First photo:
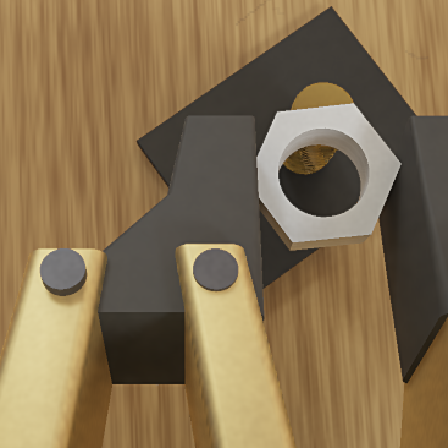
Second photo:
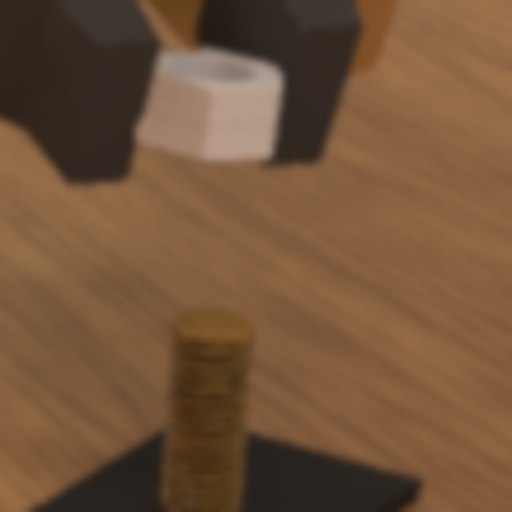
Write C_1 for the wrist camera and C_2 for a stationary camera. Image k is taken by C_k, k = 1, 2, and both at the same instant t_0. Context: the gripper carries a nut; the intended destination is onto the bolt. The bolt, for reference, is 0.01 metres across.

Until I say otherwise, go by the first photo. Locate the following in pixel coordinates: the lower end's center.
[318, 185]
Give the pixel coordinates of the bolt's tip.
[324, 112]
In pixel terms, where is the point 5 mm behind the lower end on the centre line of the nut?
[321, 177]
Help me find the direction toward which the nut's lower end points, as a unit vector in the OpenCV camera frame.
[0.08, 0.18, 0.98]
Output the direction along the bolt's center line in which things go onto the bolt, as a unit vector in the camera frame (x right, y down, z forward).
[0.00, 0.17, 0.99]
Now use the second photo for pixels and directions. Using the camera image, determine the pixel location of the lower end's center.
[202, 140]
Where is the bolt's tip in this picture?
[213, 321]
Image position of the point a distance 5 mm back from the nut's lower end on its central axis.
[208, 99]
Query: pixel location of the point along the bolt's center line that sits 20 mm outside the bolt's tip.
[225, 154]
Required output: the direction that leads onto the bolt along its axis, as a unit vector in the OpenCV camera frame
[-0.02, 0.86, 0.51]
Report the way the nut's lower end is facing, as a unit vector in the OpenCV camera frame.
[-0.10, 0.87, 0.49]
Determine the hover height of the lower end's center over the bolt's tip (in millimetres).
17.0 mm
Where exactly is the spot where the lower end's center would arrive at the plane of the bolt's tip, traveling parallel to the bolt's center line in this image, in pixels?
[193, 277]
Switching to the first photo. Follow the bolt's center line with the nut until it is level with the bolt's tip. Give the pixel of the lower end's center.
[301, 206]
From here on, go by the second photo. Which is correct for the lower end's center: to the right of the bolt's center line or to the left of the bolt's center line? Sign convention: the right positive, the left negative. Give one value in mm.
-2.7
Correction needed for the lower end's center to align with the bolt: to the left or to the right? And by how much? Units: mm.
Right, 2.7 mm
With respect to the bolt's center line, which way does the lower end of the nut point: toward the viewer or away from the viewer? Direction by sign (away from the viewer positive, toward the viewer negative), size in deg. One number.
-2
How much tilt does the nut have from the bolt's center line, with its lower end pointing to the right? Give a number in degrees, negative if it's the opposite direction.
-4
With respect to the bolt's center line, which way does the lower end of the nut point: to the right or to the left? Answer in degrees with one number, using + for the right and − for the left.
-4
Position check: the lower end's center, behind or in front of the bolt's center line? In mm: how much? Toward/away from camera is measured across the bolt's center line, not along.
Behind, 14.6 mm
